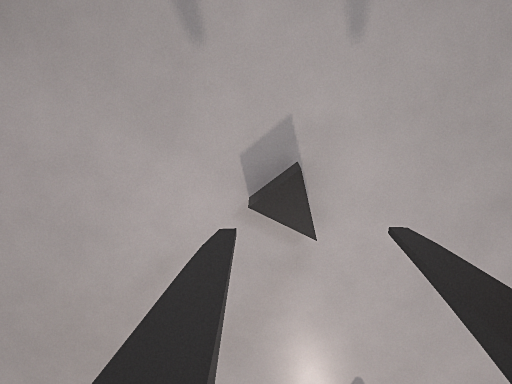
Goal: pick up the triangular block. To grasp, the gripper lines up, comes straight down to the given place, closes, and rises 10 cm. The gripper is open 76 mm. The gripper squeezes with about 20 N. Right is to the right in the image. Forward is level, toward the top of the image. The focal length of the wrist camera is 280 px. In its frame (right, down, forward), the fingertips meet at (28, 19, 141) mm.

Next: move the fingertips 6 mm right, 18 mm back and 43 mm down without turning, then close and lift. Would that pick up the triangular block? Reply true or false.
true
